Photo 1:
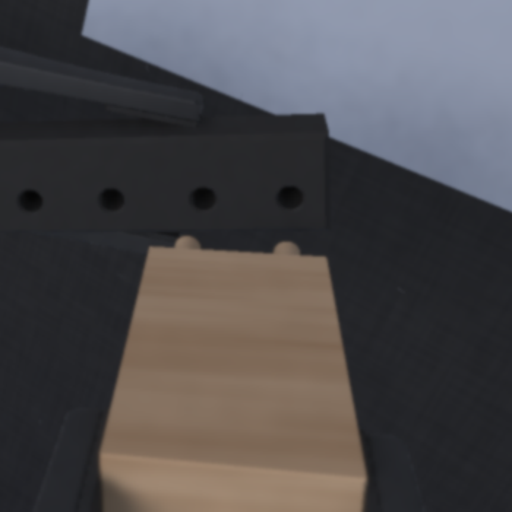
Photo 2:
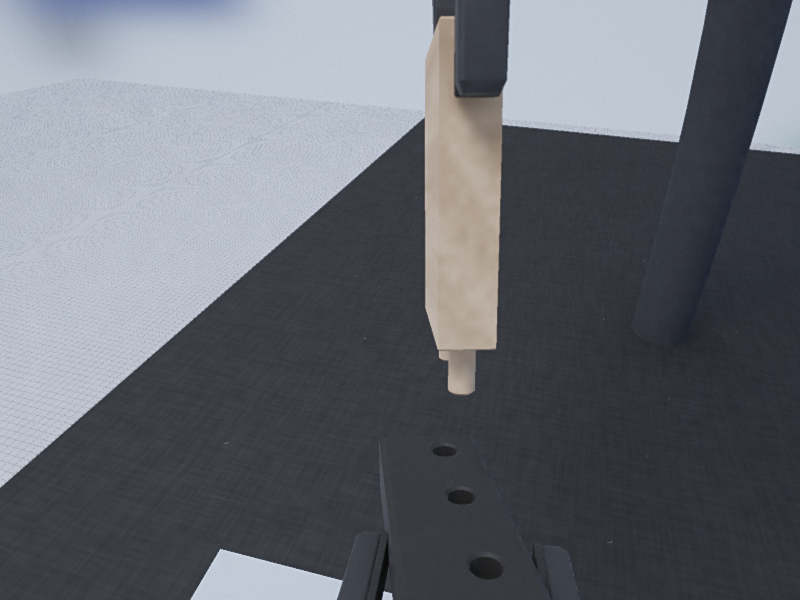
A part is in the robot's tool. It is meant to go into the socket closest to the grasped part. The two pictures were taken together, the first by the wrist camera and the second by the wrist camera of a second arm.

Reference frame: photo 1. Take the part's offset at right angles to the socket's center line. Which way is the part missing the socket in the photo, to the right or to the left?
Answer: It's missing it to the left.

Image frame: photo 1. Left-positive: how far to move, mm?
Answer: -2.1 mm

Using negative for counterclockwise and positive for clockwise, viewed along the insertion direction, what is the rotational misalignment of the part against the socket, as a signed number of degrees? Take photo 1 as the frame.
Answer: +4°
